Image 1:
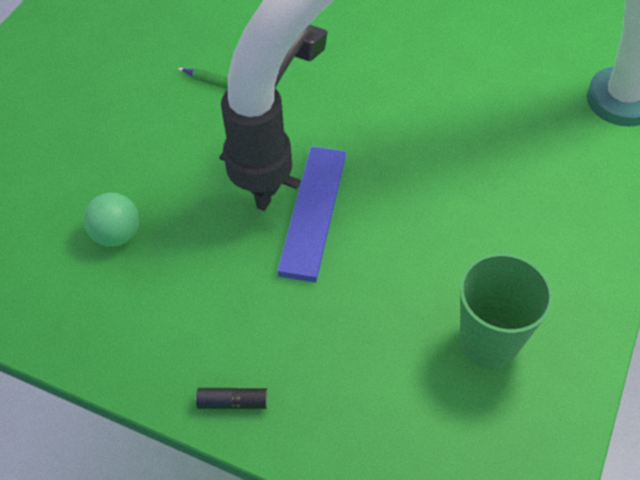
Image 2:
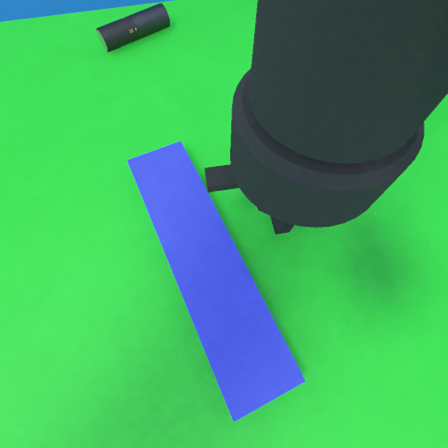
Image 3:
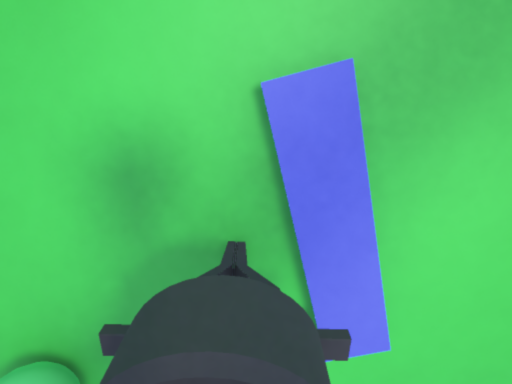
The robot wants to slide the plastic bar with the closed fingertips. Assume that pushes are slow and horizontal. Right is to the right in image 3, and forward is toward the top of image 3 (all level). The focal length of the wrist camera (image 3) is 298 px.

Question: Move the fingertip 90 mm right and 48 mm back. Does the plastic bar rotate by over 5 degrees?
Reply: Yes

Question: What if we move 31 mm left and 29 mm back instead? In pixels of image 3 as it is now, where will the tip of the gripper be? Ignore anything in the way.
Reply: [188, 292]

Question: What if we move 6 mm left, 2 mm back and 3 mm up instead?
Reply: [227, 259]

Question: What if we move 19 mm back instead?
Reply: [237, 279]
